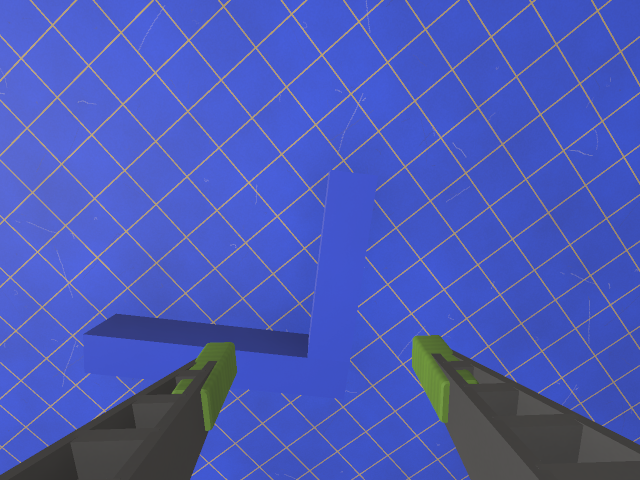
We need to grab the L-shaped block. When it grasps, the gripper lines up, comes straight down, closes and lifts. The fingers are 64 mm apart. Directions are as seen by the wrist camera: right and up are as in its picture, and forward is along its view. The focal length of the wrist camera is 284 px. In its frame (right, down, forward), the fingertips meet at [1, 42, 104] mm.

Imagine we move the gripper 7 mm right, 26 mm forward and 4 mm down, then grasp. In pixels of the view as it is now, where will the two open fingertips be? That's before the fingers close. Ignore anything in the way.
[268, 343] and [408, 339]

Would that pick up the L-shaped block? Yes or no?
No

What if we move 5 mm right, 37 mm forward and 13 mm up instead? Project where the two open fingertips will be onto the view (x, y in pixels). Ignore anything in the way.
[268, 300] and [396, 296]

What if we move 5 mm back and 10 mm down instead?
[231, 392] and [416, 386]

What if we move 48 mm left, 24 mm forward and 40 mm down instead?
[145, 425] and [287, 420]

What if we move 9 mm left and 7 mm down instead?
[211, 376] and [387, 370]
